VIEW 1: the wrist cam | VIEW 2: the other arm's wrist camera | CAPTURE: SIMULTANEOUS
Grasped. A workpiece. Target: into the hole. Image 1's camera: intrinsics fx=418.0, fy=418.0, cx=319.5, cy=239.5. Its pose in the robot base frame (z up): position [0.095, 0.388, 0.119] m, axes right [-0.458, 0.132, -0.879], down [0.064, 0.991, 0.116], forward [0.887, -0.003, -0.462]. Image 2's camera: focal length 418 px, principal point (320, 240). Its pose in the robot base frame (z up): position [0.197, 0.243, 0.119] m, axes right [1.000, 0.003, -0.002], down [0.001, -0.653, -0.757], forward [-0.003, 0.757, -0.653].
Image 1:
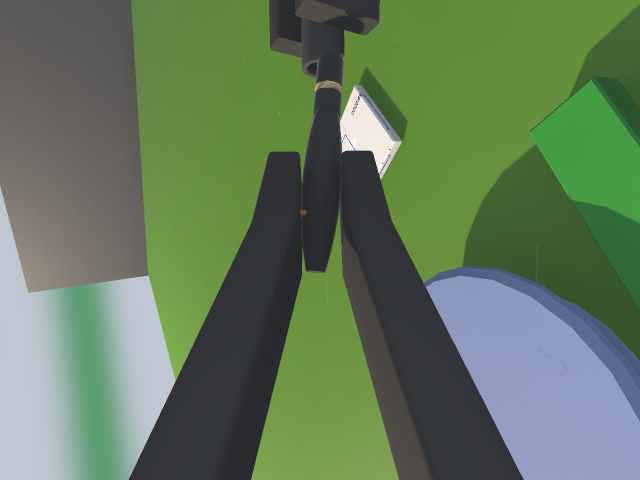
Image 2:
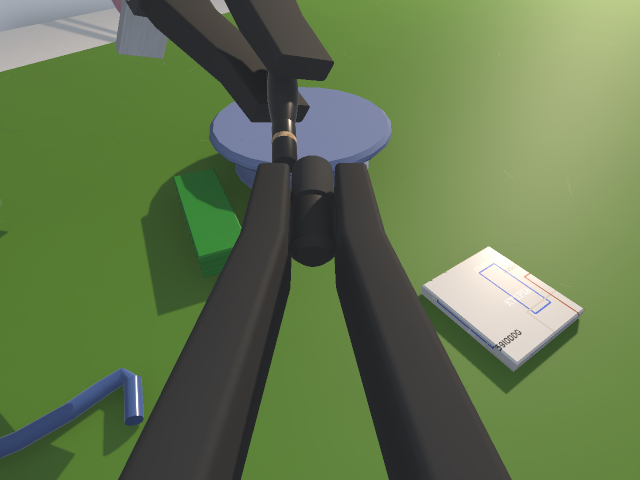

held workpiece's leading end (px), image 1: (330, 61)
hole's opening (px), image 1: (321, 69)
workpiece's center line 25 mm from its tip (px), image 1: (324, 150)
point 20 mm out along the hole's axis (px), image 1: (322, 139)
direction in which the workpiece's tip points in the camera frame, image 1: [0.07, -0.98, 0.19]
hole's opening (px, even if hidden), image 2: (312, 171)
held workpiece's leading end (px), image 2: (284, 165)
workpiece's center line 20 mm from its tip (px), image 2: (283, 116)
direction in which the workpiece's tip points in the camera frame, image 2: [0.07, 0.83, -0.56]
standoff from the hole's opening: 1.4 mm
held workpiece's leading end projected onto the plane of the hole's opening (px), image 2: (284, 168)
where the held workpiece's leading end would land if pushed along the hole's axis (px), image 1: (330, 55)
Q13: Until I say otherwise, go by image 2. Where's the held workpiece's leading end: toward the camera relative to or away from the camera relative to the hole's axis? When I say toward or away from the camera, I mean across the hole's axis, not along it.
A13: toward
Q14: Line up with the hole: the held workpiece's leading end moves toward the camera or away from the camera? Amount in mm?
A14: 0.6 mm away
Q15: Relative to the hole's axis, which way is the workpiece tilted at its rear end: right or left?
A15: left
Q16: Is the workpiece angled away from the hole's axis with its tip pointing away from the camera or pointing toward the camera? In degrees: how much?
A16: 7° away
